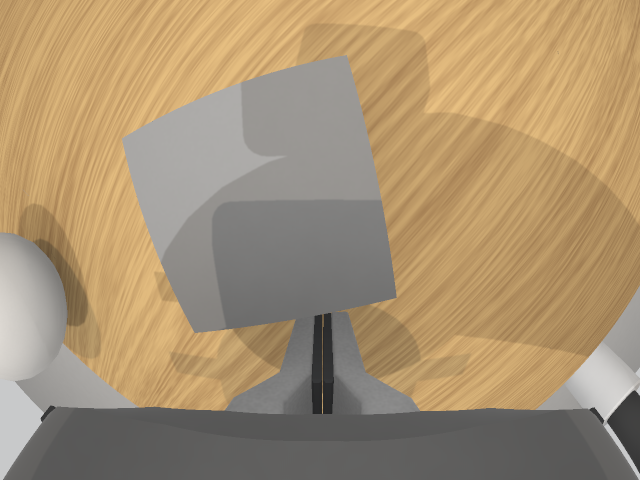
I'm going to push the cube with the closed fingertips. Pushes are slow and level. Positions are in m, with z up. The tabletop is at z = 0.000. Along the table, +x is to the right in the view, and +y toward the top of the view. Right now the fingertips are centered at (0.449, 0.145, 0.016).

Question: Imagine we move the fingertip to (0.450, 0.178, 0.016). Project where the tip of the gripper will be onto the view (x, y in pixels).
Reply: (329, 238)

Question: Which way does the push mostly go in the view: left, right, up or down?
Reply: up

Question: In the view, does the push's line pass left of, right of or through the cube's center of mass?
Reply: Right of it

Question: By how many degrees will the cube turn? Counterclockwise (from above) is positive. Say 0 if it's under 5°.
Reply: 8

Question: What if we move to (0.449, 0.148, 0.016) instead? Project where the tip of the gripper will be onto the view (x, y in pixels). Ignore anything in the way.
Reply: (322, 337)

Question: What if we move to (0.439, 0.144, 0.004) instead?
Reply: (294, 323)
